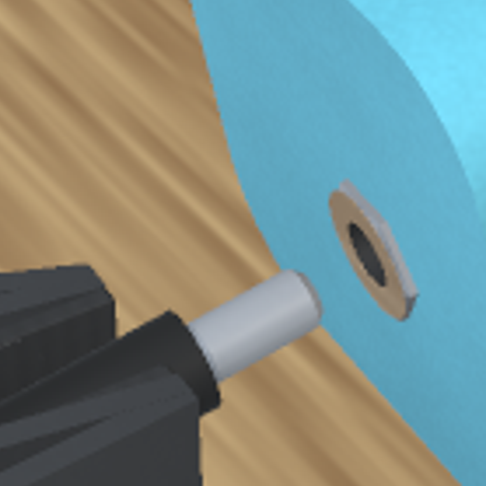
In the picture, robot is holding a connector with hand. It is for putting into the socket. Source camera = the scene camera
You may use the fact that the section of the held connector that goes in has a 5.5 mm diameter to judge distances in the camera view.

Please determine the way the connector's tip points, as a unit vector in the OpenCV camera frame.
[0.79, -0.41, 0.45]
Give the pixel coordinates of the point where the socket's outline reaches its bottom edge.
(384, 287)
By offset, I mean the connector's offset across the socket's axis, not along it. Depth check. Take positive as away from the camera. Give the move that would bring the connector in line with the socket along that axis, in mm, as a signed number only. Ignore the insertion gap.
-2.3
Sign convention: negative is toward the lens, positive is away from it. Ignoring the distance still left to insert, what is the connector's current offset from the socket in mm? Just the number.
2.3
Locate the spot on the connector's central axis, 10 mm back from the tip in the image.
(204, 352)
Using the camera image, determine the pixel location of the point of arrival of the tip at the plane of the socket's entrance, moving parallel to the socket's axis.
(363, 263)
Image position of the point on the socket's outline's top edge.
(349, 222)
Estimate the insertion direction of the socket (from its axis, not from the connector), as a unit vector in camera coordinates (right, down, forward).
[0.79, -0.41, 0.45]
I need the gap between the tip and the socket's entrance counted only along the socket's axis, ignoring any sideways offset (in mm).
5.1 mm
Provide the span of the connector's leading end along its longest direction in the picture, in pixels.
46 px
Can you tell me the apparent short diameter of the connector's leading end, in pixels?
11 px
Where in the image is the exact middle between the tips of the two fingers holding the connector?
(144, 376)
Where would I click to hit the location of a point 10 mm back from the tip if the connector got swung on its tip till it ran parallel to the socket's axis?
(204, 352)
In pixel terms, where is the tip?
(311, 293)
